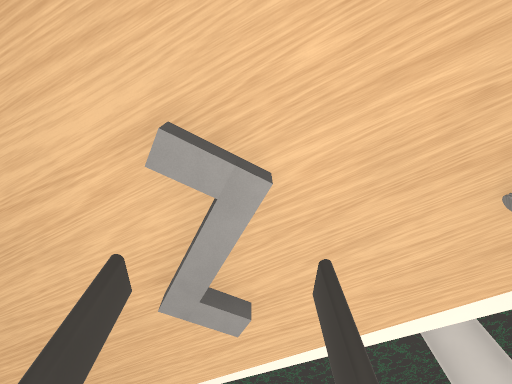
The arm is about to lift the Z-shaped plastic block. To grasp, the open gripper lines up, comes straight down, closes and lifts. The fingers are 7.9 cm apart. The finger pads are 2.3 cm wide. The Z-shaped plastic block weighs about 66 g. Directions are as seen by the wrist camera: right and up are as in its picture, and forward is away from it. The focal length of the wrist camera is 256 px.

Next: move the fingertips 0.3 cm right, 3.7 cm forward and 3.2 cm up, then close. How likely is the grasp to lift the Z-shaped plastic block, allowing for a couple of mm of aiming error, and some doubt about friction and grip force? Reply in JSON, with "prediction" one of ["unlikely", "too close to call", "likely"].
{"prediction": "too close to call"}

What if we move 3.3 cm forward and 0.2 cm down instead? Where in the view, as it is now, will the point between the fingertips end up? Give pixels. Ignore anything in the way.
(230, 259)

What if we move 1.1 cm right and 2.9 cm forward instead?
(250, 257)
